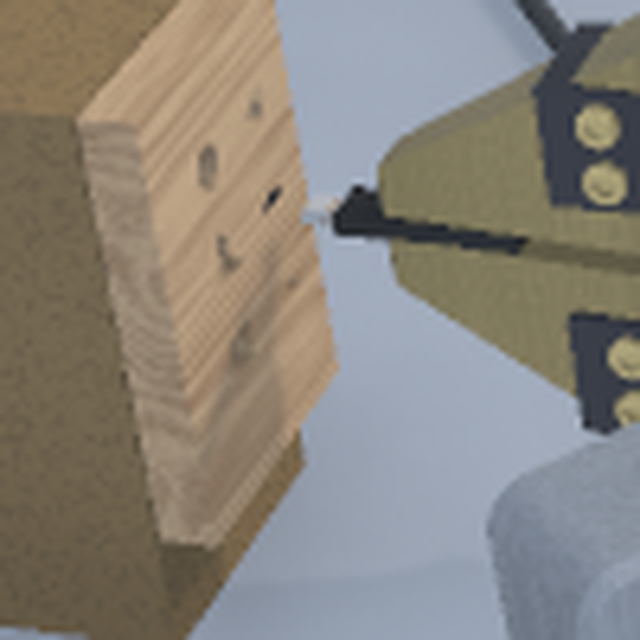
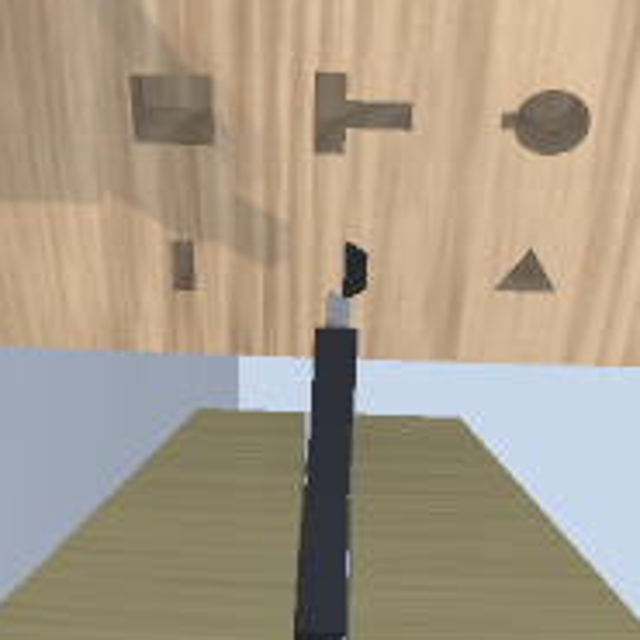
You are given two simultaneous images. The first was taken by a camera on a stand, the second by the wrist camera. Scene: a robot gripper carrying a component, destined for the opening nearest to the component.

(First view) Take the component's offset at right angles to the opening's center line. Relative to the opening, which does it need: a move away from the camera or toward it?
toward

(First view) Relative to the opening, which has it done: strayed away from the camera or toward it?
away

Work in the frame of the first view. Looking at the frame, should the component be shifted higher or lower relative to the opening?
Higher
